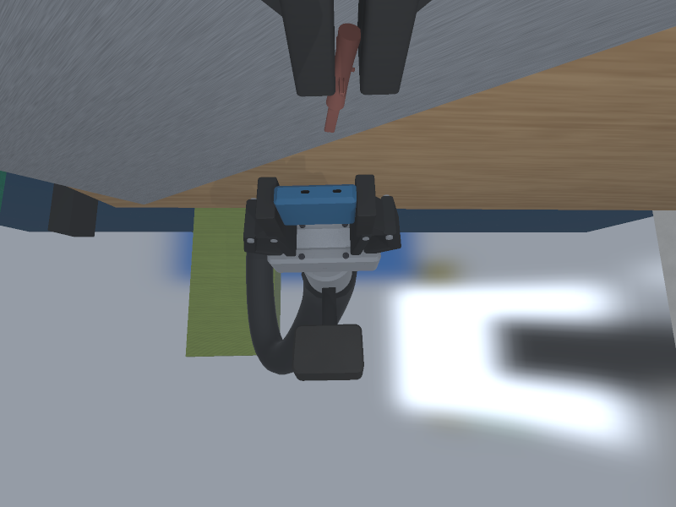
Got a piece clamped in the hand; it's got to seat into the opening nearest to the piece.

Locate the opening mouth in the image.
[336, 191]
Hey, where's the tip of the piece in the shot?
[329, 130]
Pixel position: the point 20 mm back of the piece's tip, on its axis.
[338, 89]
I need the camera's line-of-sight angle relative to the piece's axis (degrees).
39
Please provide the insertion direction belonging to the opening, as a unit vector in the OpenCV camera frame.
[0.02, 0.32, 0.95]
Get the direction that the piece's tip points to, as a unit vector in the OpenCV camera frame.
[-0.17, 0.26, 0.95]
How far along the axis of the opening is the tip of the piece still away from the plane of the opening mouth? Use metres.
0.0460 m
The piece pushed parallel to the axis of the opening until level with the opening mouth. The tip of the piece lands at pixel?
[333, 192]
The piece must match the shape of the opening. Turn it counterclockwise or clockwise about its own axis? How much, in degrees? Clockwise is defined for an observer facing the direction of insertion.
Hard to tell from this view: somewhere between 16° clockwise and 19° counterclockwise. A closer look or another angle would help.
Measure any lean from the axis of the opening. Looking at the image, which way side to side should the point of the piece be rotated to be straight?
Right
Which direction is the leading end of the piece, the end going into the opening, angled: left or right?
left
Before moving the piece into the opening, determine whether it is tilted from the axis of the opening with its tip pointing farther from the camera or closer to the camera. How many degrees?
3° farther
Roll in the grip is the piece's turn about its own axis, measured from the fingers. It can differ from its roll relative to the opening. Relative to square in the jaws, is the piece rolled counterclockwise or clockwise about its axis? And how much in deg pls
Can't tell exactly from this view: somewhere between 29° clockwise and 6° counterclockwise. I'd look again from closer, or from another side.
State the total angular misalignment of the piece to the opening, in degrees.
11
